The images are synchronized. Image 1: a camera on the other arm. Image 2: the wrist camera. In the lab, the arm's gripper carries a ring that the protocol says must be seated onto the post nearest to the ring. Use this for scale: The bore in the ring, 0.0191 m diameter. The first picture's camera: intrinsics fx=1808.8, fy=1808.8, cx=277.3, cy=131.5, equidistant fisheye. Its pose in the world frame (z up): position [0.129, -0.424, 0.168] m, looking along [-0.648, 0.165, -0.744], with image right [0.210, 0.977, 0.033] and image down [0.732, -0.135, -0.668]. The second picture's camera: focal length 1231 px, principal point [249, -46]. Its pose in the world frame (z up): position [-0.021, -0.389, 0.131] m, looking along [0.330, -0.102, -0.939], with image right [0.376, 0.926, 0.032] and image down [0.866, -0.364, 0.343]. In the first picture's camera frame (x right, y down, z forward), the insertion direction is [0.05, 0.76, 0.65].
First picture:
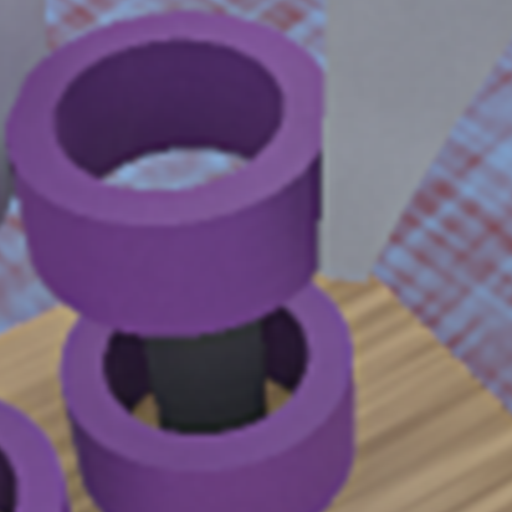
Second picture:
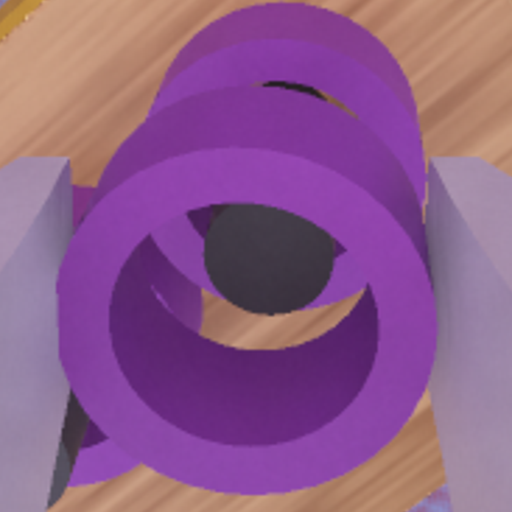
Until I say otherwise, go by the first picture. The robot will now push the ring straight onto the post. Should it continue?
Yes. It's lined up and straight, so slide it straight on.
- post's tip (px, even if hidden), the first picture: [191, 235]
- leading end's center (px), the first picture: [182, 223]
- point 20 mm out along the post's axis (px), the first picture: [169, 52]
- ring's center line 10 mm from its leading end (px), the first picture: [171, 136]
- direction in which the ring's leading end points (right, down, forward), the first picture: [0.05, 0.76, 0.65]
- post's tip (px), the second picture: [268, 256]
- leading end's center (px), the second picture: [255, 243]
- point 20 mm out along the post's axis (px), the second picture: [249, 399]
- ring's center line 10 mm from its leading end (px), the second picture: [246, 307]
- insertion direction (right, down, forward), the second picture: [0.08, -0.23, 0.97]
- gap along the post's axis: 0 mm
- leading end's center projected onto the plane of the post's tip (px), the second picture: [256, 242]
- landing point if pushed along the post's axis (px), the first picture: [182, 225]
